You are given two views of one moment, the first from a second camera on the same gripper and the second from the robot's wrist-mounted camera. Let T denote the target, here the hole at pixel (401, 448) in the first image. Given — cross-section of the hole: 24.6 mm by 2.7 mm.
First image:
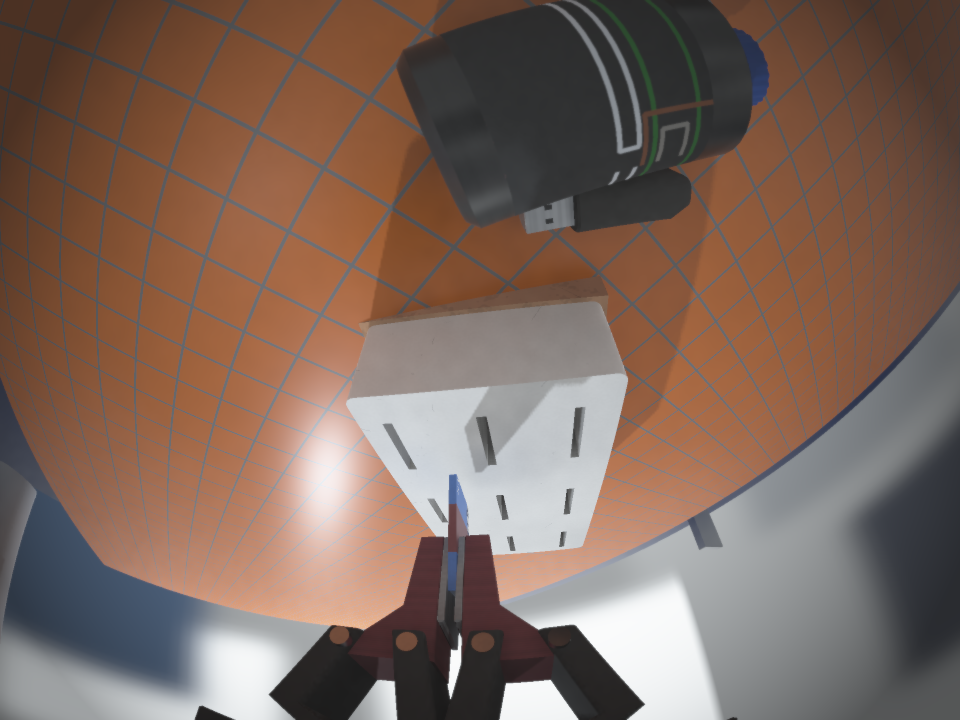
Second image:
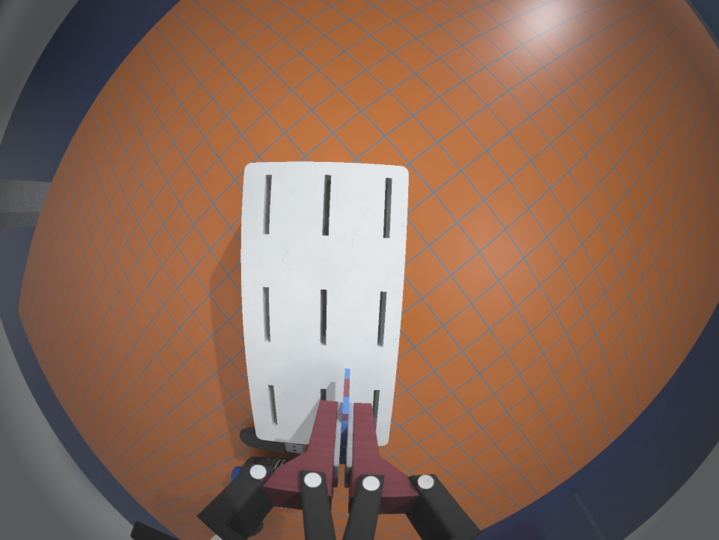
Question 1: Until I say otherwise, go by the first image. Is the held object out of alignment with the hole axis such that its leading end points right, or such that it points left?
left
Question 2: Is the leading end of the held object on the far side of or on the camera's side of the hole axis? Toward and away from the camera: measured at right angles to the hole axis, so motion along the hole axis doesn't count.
far side
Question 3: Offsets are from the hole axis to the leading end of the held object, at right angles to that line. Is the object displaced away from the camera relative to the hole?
Yes
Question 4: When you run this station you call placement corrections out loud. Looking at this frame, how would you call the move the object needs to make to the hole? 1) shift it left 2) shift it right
1
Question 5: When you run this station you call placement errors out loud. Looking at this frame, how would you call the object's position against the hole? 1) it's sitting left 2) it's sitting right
2
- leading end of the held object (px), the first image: [459, 492]
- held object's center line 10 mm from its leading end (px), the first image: [459, 523]
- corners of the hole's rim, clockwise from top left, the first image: [382, 423], [391, 423], [417, 469], [408, 469]
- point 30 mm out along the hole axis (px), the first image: [388, 550]
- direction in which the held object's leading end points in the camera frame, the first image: [-0.03, -0.71, 0.71]
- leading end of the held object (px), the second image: [345, 392]
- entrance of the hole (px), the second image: [375, 411]
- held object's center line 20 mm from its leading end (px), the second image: [344, 420]
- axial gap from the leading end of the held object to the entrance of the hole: 7.1 mm
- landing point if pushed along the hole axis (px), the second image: [345, 384]
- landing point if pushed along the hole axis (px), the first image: [460, 471]
